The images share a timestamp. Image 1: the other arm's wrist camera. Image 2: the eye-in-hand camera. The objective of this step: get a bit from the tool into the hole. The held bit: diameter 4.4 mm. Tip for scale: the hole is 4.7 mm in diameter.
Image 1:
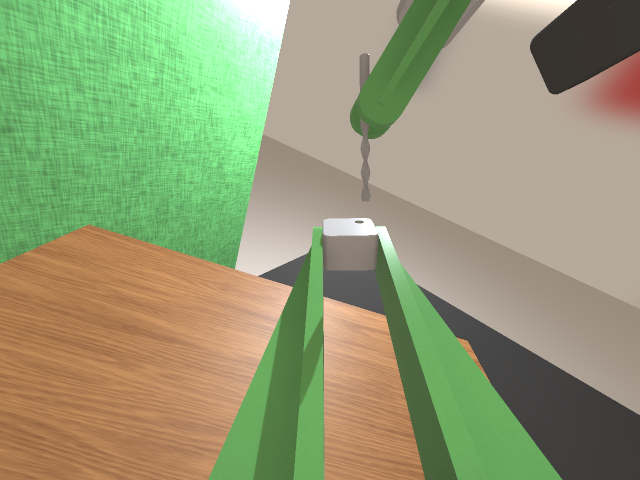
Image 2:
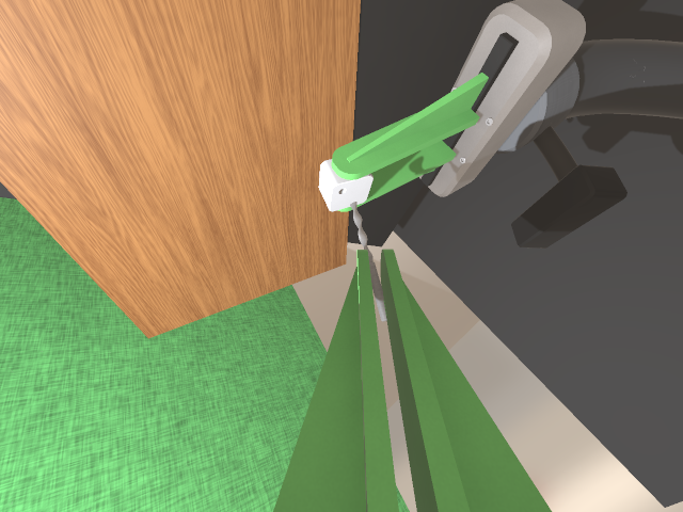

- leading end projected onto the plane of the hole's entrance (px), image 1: [364, 222]
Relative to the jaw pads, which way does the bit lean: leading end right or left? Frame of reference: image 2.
left
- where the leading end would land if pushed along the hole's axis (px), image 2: [345, 187]
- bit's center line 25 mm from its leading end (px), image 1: [365, 147]
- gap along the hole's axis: 11.1 mm
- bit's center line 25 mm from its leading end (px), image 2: [365, 244]
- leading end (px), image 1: [365, 201]
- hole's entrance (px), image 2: [342, 191]
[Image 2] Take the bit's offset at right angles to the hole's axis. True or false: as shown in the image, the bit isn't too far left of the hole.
True
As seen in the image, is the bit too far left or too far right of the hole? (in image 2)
Too far right
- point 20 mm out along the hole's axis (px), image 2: [357, 220]
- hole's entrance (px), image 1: [359, 221]
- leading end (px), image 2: [353, 203]
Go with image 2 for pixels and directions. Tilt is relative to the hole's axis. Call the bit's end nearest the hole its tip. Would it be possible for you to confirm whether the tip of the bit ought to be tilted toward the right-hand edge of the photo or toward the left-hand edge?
It ought to be tilted toward the left-hand edge.
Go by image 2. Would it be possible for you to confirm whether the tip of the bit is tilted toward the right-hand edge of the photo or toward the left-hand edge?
It is tilted toward the right-hand edge.
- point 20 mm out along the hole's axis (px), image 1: [360, 182]
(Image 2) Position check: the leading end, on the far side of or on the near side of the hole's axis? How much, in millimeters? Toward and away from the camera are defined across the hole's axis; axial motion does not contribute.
1.9 mm to the near side
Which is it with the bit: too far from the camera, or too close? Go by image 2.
Too close to the camera, 1.9 mm.
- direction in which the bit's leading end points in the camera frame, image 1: [0.05, 0.98, 0.22]
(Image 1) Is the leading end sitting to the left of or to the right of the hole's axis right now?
right
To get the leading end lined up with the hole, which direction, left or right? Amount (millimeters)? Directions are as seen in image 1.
2.9 mm left
